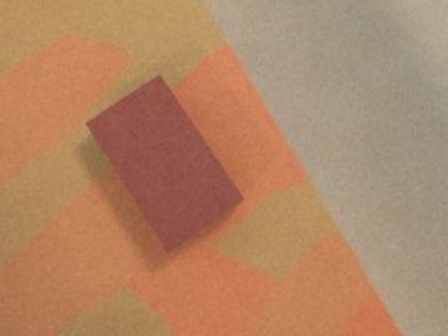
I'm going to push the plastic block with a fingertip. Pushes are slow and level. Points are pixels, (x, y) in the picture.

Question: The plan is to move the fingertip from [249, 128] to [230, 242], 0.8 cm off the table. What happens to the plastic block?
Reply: It slides, and turns clockwise by about 25° (seen from above).
